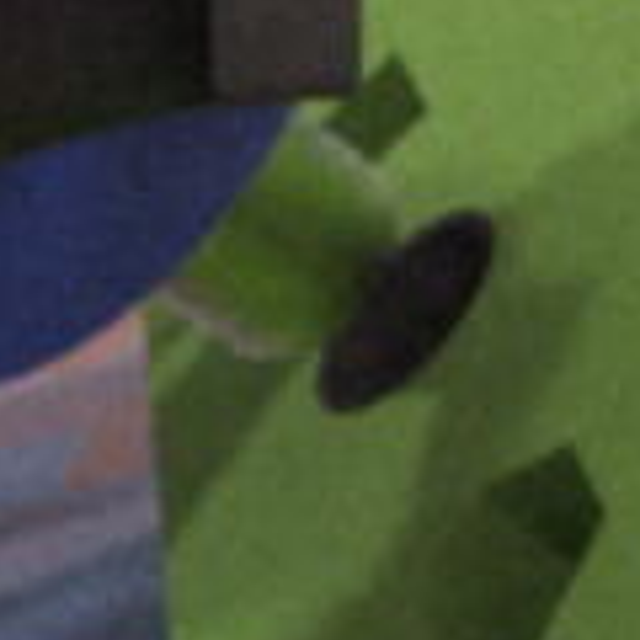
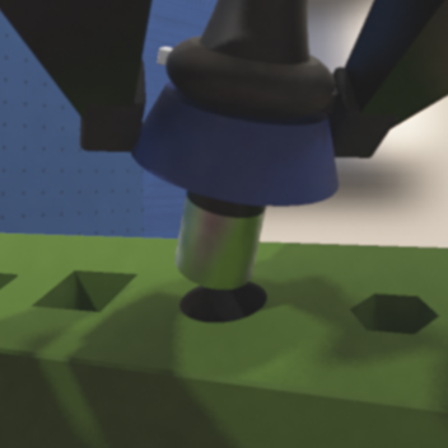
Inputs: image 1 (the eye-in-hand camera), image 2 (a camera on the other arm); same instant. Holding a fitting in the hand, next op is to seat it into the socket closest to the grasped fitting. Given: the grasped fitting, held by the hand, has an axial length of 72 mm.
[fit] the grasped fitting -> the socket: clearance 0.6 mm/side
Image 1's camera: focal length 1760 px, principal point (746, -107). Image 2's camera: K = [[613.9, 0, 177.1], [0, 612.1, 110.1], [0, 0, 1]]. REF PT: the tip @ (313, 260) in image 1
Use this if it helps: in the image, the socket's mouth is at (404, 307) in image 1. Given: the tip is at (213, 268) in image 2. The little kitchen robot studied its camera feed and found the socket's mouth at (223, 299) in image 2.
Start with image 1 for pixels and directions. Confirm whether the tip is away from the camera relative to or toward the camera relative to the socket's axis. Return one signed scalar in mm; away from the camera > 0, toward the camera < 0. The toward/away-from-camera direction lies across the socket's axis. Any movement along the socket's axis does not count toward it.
0.9
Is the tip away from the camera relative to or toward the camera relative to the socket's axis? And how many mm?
0.9 mm away
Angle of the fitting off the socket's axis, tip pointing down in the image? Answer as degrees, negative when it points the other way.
-3
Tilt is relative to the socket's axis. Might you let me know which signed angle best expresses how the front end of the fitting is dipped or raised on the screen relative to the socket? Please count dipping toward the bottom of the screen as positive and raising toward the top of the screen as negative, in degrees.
-3°
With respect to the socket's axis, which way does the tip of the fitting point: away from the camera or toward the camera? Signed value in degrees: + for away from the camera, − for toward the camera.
17
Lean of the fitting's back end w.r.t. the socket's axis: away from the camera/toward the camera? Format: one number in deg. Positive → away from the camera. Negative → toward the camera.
-17
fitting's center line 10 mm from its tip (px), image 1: (221, 195)
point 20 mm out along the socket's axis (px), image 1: (204, 142)
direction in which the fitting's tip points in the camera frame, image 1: [0.47, 0.59, 0.66]
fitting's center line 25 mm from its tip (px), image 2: (235, 152)
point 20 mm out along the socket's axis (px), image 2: (210, 207)
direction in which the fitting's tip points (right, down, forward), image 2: [-0.15, 0.95, 0.27]
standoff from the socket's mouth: 7.7 mm
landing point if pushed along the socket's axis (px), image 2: (218, 303)
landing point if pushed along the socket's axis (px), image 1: (387, 321)
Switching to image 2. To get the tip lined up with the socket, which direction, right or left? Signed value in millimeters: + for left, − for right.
-1.1
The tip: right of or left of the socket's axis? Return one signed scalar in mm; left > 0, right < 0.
1.1
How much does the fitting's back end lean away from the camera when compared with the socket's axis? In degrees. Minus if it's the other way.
-6
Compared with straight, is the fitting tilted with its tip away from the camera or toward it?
It's tilted with its tip away from the camera.
